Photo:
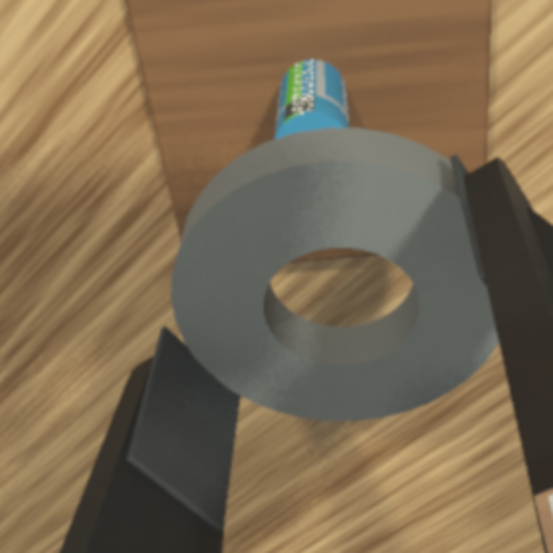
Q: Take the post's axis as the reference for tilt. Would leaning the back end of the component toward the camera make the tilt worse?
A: No
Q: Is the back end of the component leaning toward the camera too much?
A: No
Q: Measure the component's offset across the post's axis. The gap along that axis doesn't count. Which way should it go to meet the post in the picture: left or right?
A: Left
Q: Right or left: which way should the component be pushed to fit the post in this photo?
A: It should be pushed to the left.
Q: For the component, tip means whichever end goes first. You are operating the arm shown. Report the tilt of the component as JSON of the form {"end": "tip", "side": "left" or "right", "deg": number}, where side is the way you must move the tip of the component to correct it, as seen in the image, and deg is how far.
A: {"end": "tip", "side": "left", "deg": 2}
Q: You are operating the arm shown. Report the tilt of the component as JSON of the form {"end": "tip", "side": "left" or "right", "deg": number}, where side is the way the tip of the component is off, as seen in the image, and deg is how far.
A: {"end": "tip", "side": "right", "deg": 2}
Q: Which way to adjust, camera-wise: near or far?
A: Near.
